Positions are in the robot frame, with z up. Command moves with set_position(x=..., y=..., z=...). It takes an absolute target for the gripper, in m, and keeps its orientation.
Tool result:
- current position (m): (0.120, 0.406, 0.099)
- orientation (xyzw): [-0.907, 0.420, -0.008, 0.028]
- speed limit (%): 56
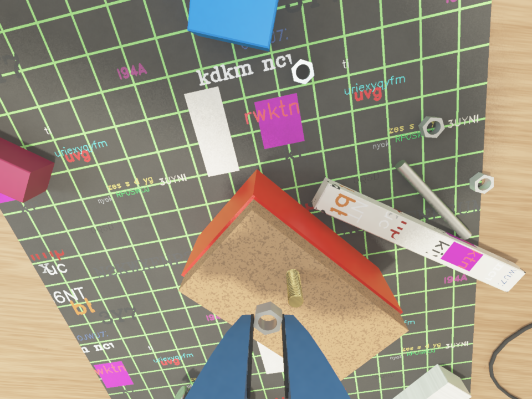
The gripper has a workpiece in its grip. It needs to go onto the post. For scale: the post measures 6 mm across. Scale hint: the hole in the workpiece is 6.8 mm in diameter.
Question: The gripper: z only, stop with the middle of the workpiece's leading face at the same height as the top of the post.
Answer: set_position(x=0.120, y=0.406, z=0.095)

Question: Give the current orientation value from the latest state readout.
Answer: [-0.907, 0.420, -0.008, 0.028]

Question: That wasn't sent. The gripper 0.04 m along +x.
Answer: set_position(x=0.160, y=0.406, z=0.099)
